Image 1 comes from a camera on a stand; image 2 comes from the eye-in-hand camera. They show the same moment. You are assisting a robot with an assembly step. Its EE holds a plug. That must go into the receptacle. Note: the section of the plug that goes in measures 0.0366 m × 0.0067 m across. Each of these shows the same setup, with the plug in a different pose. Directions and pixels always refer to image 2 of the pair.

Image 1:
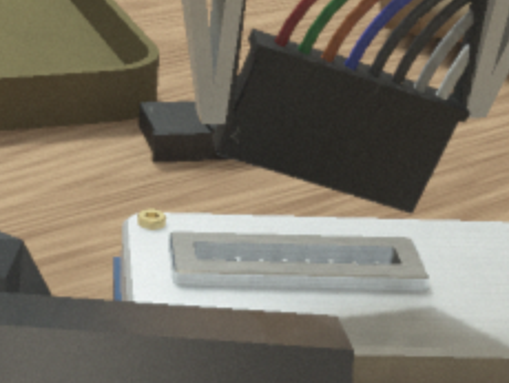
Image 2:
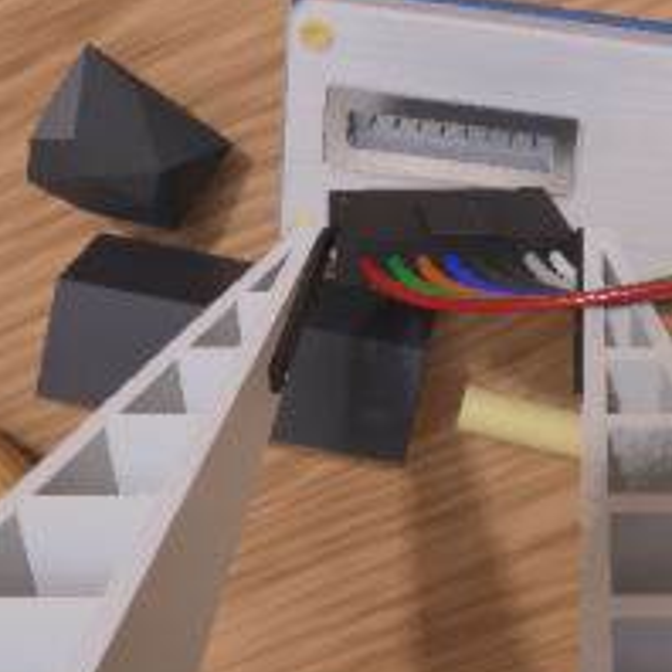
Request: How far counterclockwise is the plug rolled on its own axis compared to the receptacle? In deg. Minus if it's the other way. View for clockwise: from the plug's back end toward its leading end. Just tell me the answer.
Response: 1.5
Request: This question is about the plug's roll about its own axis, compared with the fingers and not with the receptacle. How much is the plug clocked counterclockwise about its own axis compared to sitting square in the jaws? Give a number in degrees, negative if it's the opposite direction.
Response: -6.4
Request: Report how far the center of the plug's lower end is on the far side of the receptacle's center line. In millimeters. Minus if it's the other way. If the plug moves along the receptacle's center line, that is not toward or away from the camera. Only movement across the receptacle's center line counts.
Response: 5.2
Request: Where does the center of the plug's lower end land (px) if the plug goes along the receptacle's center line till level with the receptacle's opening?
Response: [449, 170]

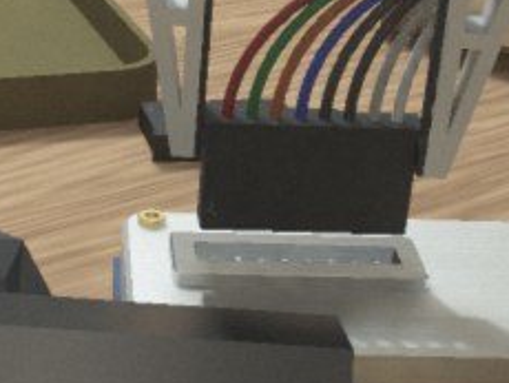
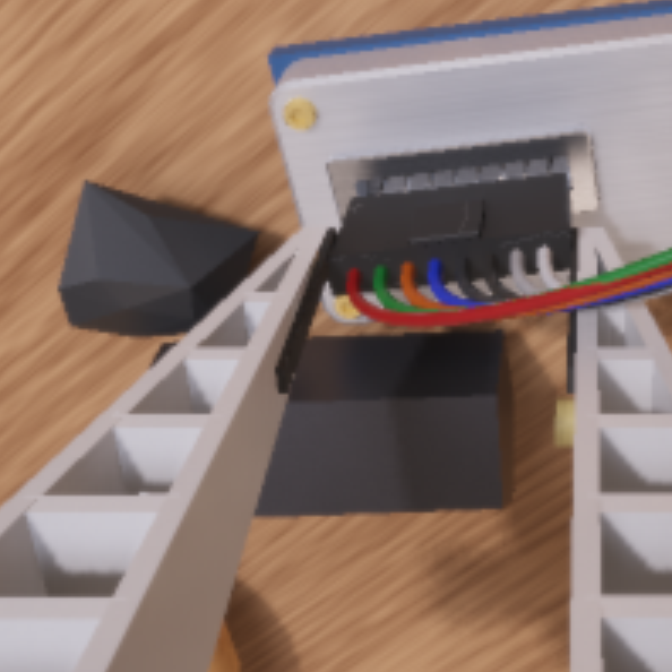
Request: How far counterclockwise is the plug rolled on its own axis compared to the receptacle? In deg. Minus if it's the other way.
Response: 0.0
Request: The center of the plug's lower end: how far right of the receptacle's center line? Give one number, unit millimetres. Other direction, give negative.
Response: 0.0
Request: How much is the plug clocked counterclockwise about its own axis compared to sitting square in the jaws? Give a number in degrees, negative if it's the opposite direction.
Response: 7.9
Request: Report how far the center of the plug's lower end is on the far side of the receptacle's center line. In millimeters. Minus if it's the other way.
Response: 0.0
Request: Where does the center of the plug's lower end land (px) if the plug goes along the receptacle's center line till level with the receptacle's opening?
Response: [464, 186]

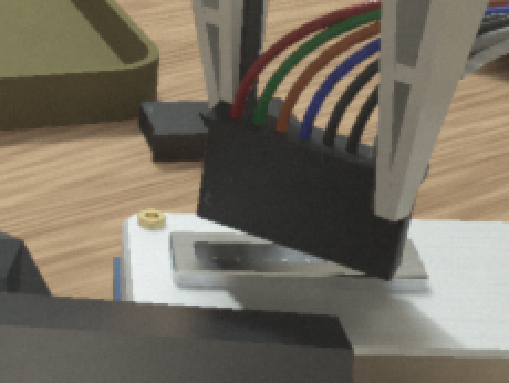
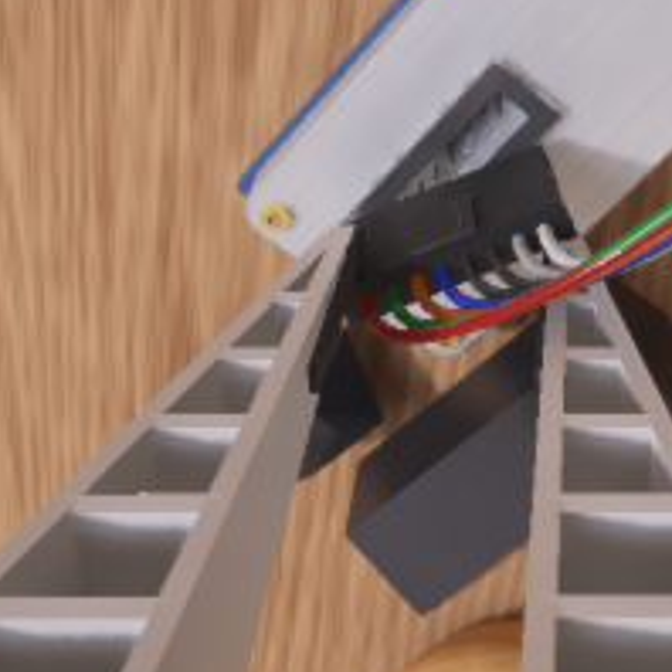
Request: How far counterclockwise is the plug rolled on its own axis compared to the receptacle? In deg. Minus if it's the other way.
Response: -26.8
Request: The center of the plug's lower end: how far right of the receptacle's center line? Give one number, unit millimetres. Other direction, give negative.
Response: 1.3
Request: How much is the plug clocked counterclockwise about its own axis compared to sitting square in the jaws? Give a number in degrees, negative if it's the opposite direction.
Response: 20.7
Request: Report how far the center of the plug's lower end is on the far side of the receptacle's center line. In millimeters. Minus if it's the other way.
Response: 1.7
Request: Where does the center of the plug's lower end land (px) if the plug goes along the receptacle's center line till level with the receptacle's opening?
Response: [448, 189]

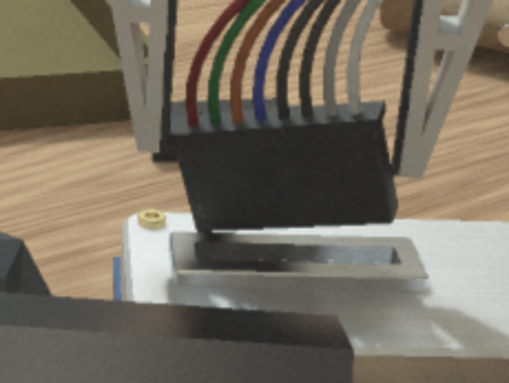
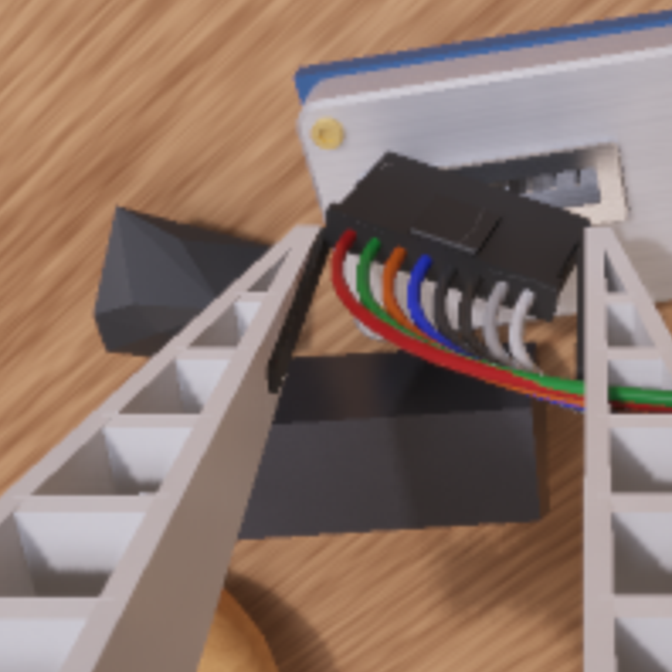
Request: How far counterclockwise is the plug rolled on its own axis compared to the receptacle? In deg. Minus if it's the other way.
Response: -21.4
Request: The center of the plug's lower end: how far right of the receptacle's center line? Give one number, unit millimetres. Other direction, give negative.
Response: -1.3
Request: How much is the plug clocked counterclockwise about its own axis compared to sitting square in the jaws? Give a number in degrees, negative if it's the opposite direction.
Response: -11.1
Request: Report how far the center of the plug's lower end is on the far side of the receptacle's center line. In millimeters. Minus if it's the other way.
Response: -2.8
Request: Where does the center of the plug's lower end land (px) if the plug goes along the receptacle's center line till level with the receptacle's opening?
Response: [487, 185]

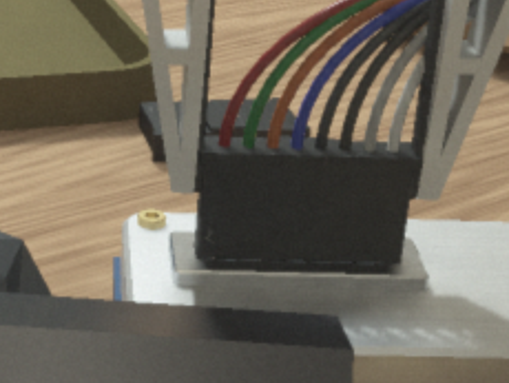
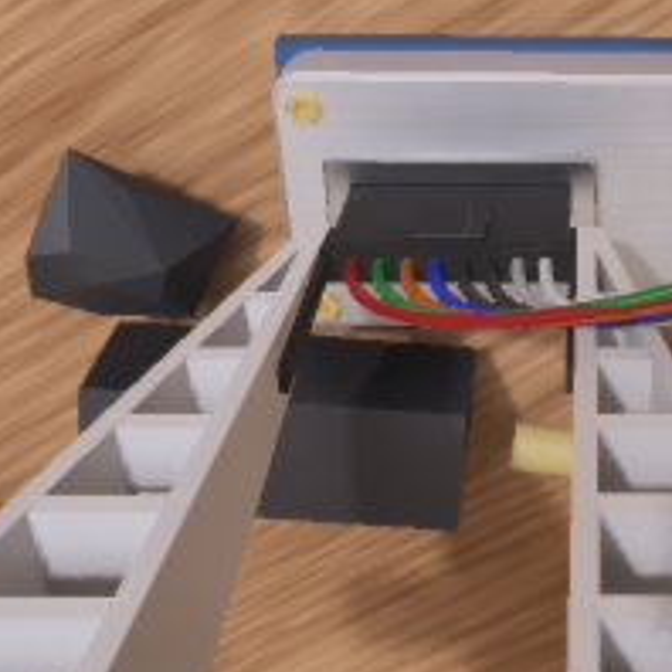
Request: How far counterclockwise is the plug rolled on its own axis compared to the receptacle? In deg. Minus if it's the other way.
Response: 0.0
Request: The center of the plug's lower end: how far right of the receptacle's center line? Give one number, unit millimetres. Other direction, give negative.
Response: 0.0
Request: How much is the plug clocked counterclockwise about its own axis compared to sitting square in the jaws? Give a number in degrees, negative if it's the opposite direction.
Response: 0.0
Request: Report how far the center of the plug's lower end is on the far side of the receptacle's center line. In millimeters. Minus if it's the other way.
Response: 0.0
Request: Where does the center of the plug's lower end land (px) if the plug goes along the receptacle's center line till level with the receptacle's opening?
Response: [461, 201]
